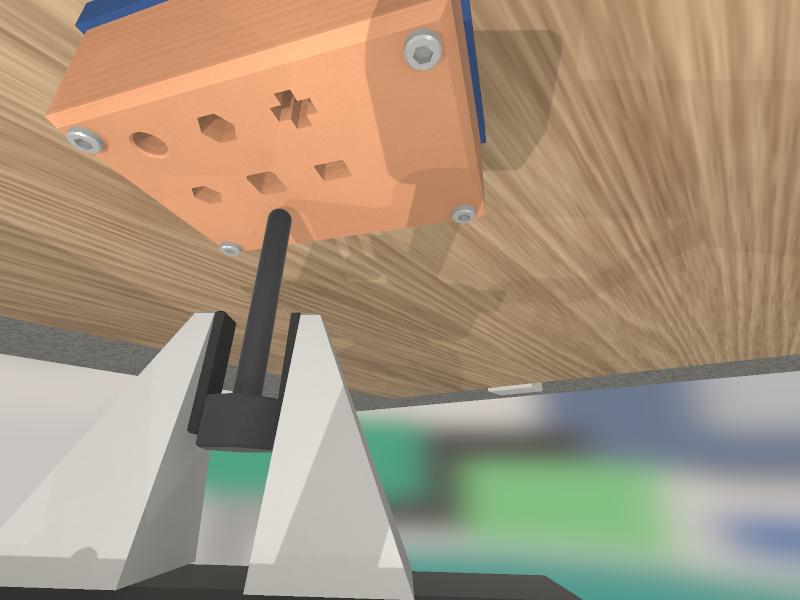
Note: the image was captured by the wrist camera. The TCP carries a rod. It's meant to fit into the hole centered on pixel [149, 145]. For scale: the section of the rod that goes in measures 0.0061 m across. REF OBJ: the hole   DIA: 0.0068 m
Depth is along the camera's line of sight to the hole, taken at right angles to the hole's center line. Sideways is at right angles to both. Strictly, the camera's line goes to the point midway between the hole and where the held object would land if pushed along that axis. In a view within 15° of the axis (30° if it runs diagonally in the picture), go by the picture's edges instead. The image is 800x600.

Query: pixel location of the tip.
[281, 211]

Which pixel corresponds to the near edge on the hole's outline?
[149, 135]

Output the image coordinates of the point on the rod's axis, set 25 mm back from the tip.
[265, 296]

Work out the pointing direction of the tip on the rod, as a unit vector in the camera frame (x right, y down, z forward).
[0.02, -0.91, 0.42]

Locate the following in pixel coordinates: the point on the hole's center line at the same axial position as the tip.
[146, 154]

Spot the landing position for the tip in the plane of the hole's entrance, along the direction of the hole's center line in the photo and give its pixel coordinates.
[282, 203]

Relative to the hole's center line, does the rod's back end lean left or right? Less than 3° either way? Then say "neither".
neither

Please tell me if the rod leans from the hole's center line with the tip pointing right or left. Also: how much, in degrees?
1° right

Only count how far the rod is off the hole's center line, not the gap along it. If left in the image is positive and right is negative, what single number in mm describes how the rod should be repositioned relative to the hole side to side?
+31 mm

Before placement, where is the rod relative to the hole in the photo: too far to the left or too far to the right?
It's too far to the right.

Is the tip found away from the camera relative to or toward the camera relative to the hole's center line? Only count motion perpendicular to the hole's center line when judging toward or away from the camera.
Away

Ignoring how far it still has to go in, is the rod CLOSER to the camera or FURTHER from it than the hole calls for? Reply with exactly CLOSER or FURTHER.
FURTHER

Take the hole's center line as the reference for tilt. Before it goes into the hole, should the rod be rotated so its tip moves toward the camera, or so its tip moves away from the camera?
It should be rotated so its tip moves toward the camera.

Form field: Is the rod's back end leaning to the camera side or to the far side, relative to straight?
The back end leans 2° to the camera side.
